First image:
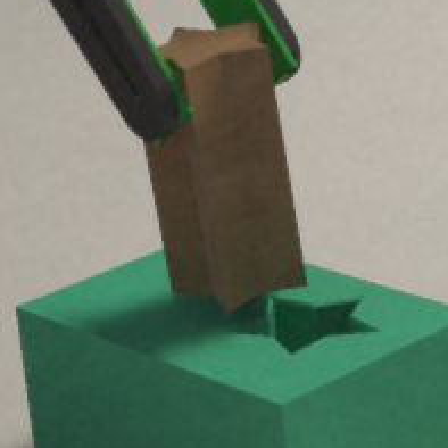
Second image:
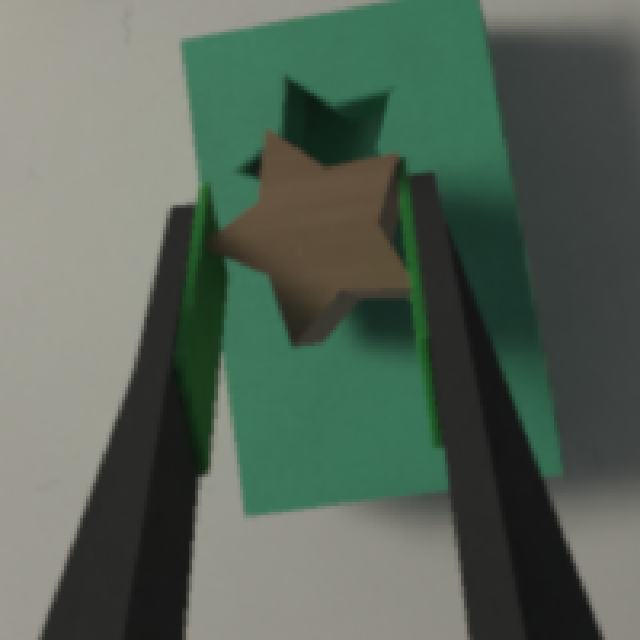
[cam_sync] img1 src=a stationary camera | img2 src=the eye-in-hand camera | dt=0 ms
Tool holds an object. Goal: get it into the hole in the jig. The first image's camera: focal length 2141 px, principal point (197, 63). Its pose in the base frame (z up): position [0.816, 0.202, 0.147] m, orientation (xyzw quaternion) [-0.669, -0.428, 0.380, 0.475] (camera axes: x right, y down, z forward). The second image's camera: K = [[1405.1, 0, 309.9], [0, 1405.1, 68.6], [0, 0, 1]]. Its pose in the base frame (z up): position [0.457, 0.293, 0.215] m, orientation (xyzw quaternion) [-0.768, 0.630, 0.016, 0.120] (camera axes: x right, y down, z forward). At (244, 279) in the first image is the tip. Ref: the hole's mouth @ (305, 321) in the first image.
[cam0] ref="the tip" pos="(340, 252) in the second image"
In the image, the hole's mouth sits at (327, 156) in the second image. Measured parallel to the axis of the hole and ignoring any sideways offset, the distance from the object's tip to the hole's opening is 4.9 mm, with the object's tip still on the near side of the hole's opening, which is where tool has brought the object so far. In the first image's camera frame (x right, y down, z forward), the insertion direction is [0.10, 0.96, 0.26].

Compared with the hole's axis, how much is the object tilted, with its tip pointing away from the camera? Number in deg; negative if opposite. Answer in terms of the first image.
+3
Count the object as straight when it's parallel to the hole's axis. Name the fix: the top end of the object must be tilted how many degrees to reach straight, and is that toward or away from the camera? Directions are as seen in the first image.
3 degrees away from the camera
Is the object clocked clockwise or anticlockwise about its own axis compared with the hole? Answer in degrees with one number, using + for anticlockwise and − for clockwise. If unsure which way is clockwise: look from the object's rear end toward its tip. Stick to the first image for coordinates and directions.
-1
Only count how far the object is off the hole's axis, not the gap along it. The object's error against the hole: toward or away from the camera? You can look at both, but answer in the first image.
Away
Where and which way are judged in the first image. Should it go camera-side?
Yes.
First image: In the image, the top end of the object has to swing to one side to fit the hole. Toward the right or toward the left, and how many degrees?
Toward the right, 4°
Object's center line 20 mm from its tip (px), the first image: (227, 182)
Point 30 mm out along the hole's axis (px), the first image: (290, 167)
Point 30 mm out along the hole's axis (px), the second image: (291, 133)
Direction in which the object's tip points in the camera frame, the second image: [0.09, 0.18, 0.98]
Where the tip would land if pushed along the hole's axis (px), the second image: (345, 253)
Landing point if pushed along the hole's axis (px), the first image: (246, 304)
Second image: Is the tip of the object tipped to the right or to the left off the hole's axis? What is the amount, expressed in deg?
5° left
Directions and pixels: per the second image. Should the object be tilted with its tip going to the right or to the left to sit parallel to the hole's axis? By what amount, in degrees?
5° right
